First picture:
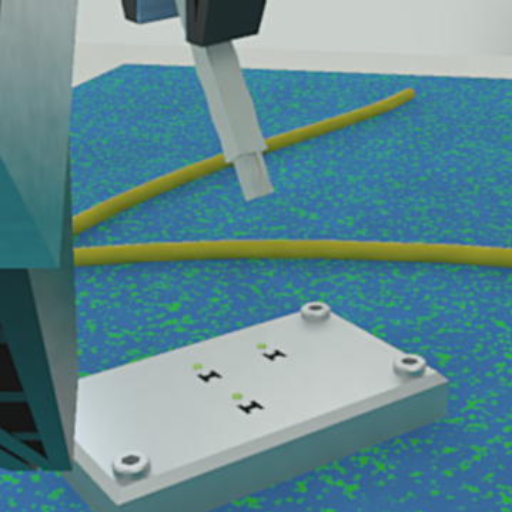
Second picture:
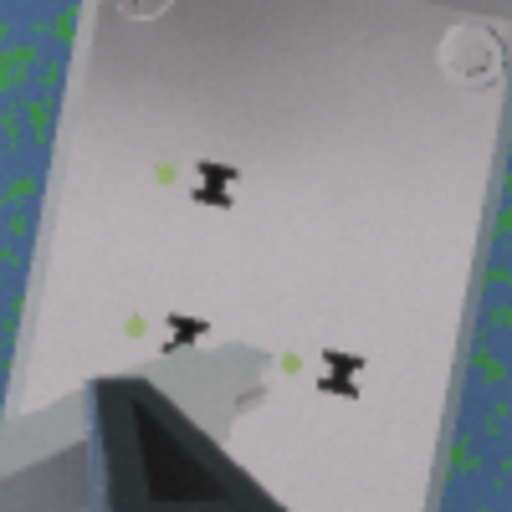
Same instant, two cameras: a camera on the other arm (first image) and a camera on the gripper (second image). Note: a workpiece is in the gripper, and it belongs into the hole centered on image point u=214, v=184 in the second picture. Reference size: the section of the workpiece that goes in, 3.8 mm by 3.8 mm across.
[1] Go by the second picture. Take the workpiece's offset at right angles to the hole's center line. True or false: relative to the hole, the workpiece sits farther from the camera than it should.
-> True
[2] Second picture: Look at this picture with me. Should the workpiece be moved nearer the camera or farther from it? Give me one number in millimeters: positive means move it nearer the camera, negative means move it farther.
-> +5.4 mm
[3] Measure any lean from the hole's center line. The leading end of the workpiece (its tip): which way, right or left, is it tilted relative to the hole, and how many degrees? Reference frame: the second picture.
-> Right, 27.8°
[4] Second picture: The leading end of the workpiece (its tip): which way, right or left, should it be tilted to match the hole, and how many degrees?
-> Left, 27.8°
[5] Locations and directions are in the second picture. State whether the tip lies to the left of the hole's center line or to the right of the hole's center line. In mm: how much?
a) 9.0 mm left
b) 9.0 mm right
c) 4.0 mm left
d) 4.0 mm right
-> d
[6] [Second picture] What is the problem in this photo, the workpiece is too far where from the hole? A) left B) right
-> B
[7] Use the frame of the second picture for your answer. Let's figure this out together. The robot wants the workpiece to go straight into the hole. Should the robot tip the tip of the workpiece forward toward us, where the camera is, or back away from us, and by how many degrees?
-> Forward toward us, 2.4 degrees.
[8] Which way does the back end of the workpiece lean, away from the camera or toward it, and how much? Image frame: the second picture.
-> Toward the camera, 2.4 degrees.
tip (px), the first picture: (259, 196)
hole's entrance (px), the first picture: (274, 355)
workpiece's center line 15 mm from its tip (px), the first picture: (233, 113)
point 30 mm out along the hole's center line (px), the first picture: (268, 211)
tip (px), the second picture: (251, 369)
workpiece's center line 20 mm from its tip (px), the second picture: (121, 431)
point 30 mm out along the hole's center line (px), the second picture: (206, 279)
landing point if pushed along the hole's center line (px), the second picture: (254, 243)
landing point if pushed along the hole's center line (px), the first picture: (267, 370)
